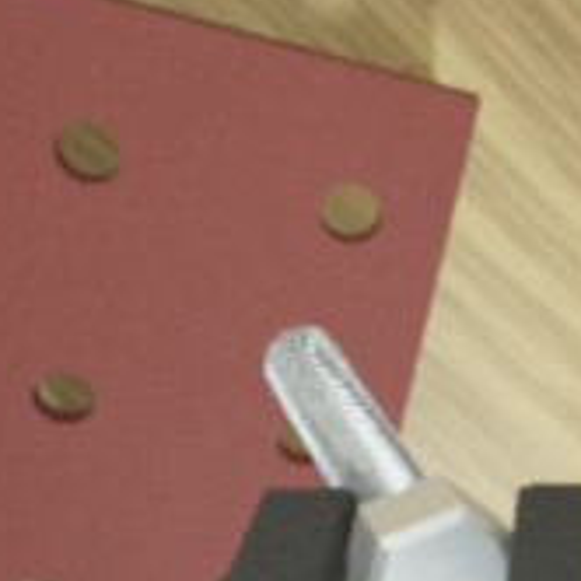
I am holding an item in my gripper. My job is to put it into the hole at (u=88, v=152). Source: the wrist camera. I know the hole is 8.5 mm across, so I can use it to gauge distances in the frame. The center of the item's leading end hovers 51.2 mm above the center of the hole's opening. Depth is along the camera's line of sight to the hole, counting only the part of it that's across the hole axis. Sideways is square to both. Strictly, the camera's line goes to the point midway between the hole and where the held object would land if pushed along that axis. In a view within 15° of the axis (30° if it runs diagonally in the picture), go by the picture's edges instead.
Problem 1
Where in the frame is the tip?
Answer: (300,359)

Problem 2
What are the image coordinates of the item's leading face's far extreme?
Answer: (292,391)

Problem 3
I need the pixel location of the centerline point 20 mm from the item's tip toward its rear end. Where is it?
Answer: (350,437)

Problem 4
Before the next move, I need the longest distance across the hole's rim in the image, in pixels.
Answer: 72 px

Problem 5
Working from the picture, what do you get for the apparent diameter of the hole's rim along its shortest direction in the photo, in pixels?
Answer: 60 px

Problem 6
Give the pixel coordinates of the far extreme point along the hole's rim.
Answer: (81,182)

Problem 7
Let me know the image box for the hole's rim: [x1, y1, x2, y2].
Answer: [53, 120, 121, 184]

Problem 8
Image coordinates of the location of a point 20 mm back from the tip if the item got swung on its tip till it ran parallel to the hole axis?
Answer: (297,446)

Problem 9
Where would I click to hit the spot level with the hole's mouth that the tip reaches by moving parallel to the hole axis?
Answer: (306,207)

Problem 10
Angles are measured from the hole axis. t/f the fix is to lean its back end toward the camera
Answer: false

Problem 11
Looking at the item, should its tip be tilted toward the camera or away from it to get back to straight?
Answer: toward

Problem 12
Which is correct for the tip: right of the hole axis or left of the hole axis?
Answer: Right
